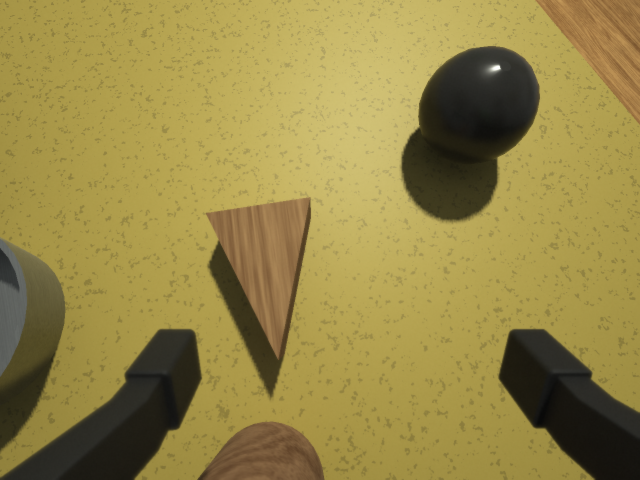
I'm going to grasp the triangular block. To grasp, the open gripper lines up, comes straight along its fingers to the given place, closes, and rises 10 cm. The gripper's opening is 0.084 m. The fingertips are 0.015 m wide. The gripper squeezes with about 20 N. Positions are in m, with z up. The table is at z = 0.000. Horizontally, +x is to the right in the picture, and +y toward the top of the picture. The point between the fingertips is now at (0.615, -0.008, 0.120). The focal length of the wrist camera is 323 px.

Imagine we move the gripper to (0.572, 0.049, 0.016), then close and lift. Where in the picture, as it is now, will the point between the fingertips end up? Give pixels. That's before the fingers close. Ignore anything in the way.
(264, 247)

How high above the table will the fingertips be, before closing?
0.016 m

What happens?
It's held firmly, and lifts cleanly.
